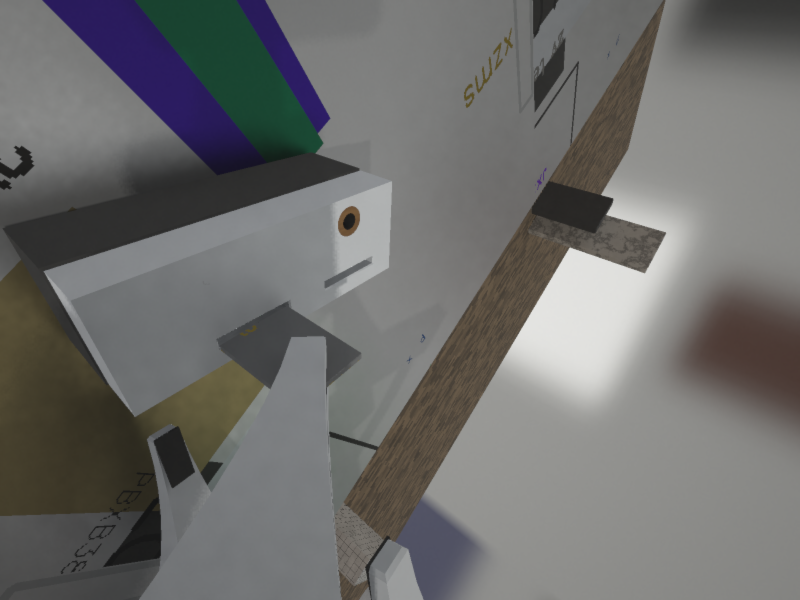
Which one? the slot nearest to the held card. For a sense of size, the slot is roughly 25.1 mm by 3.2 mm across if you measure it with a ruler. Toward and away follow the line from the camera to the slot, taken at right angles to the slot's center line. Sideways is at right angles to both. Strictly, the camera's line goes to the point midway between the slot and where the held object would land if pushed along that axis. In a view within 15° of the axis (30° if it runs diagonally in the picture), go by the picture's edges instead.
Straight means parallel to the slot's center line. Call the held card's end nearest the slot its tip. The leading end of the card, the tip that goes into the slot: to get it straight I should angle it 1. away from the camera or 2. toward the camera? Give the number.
1

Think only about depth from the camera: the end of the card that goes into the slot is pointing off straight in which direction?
Toward the camera

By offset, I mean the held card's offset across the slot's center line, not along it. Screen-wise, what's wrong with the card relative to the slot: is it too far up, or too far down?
It's too far down on the screen.

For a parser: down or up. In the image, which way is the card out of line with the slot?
down

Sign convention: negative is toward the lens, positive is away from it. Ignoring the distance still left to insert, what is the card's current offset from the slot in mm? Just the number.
-1.3
